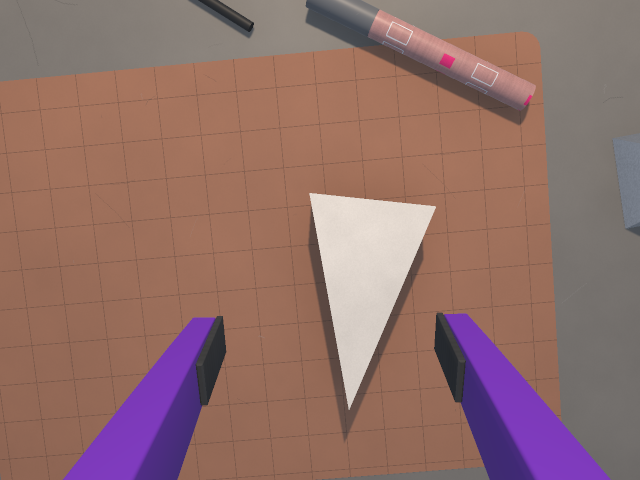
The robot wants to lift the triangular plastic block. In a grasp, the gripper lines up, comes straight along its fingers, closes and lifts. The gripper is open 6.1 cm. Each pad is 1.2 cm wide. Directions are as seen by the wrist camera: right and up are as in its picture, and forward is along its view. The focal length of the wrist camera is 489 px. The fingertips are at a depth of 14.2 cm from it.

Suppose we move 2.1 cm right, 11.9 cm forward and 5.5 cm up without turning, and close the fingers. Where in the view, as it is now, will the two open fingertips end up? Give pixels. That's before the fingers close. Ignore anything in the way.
(307, 188) and (421, 186)

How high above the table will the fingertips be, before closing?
3.9 cm

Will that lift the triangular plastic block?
No

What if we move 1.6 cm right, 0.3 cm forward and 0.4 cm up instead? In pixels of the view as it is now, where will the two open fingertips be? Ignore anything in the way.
(279, 316) and (485, 313)

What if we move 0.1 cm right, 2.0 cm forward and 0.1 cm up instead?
(238, 319) and (423, 316)

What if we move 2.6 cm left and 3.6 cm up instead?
(137, 209) and (346, 205)
